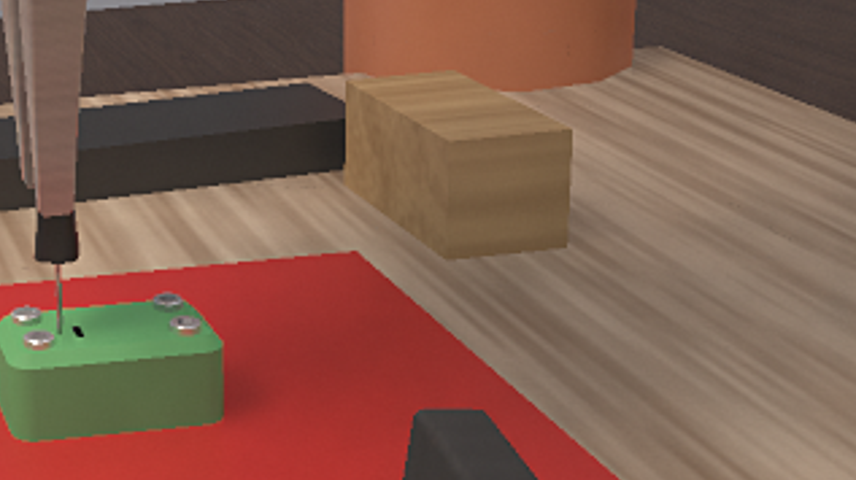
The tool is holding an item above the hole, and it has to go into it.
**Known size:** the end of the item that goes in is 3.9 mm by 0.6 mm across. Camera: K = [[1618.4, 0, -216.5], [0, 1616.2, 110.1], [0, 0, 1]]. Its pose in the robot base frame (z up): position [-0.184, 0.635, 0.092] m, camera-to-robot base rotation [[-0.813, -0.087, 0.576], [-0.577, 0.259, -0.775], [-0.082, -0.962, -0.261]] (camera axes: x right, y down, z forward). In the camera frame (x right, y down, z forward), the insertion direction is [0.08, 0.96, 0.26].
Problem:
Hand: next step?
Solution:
Turn the item 17 deg anticlockwise, as seen from its tail end. Shift the item 3 mm to the right and 1 mm further from the camera. Then push it straight in.
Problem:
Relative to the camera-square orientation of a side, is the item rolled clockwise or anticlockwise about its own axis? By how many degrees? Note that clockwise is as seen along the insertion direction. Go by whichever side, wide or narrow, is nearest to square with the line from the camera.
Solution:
Unclear from this view: somewhere between 40 deg clockwise and 12 deg anticlockwise. A closer look or another angle would help.
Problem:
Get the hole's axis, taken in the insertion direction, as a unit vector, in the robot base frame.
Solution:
[0.00, 0.00, -1.00]
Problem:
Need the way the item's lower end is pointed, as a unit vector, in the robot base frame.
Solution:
[0.00, 0.00, -1.00]
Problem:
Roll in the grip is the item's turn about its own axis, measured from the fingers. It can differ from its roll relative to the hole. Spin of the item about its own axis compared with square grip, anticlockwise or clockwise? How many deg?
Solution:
Unclear from this view: somewhere between 49 deg clockwise and 2 deg anticlockwise. I'd look again from closer, or from another side.
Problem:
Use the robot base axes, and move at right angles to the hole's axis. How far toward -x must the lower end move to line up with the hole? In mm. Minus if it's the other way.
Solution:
+2
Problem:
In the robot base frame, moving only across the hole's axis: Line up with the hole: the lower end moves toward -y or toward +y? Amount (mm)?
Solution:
-y, 2 mm
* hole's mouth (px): [78, 331]
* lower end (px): [60, 331]
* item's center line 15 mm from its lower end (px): [56, 244]
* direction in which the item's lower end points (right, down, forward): [0.08, 0.96, 0.26]
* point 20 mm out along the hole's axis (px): [73, 215]
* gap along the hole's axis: 0 mm
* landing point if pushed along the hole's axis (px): [60, 333]
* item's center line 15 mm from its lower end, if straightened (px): [56, 244]
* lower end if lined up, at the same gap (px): [78, 330]
